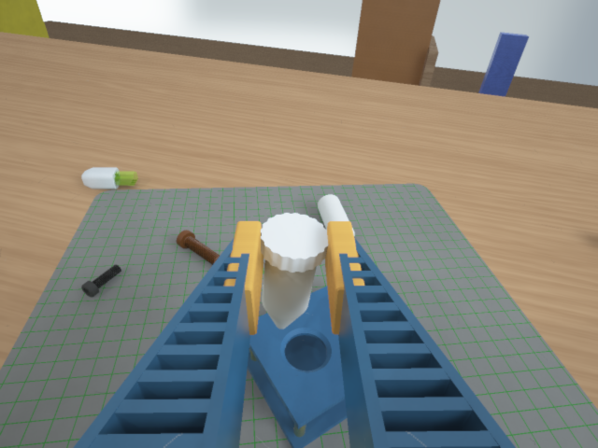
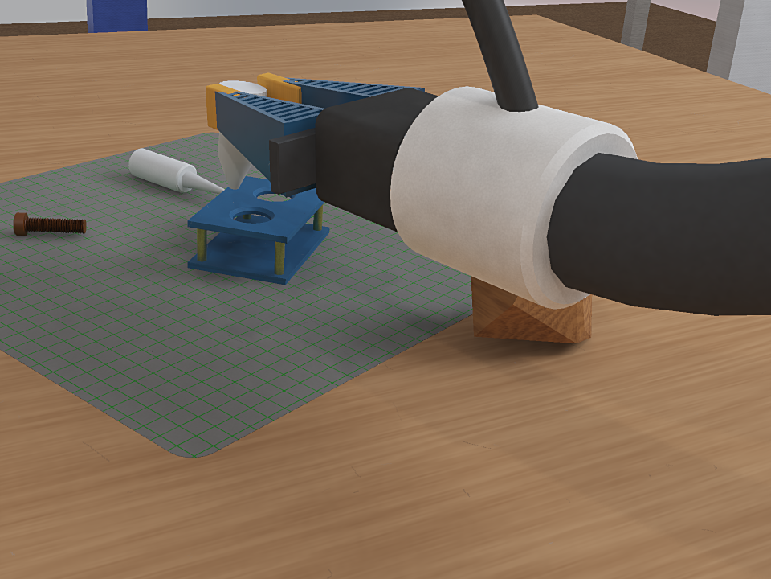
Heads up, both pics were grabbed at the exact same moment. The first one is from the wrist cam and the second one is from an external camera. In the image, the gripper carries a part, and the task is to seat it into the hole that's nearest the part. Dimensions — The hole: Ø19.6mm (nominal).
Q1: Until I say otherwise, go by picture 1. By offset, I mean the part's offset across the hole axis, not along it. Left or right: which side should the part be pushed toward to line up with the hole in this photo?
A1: right
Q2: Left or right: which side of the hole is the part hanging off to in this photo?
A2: left
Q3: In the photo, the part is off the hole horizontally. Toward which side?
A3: The left side
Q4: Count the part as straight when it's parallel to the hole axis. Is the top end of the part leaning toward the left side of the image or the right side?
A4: Right side
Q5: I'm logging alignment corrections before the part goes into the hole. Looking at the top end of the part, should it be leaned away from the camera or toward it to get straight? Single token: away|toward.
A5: away
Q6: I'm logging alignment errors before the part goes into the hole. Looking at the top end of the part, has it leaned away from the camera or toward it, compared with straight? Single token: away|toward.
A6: toward
